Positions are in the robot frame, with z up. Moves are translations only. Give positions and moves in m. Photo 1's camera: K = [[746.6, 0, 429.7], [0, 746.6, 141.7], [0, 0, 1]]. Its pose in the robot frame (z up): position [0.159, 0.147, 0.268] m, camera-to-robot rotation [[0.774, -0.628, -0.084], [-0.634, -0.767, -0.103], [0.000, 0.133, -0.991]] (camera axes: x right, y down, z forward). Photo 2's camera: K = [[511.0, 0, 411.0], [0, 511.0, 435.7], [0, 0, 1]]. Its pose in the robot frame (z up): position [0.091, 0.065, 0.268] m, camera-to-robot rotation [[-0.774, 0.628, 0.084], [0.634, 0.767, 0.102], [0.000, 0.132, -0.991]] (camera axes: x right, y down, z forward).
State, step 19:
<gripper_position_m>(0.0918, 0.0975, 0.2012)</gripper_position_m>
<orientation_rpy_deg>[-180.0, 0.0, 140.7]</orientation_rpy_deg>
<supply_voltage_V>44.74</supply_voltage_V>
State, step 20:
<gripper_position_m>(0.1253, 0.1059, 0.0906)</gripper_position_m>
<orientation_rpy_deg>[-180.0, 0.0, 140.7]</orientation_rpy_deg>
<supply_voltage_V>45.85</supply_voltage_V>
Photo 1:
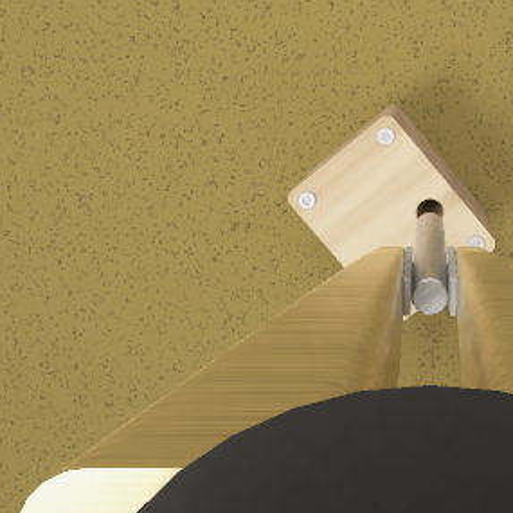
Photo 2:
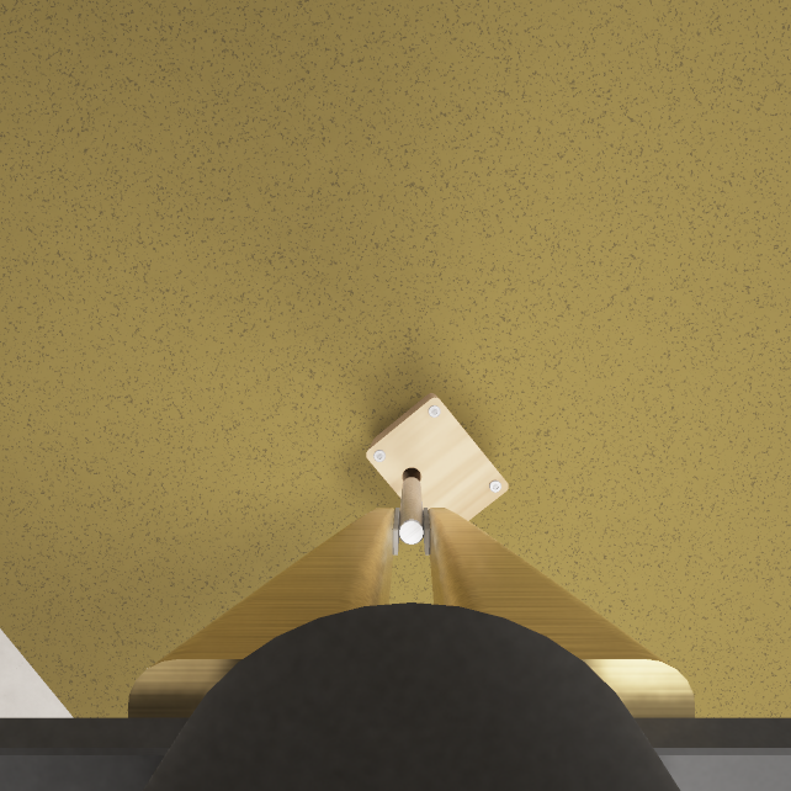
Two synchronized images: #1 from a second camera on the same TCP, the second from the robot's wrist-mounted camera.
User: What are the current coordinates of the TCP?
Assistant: (0.1253, 0.1059, 0.0906)

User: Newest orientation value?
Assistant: [-180.0, 0.0, 140.7]

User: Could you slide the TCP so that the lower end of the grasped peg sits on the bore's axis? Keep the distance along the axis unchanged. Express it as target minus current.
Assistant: (-0.0002, -0.0002, 0.0000)
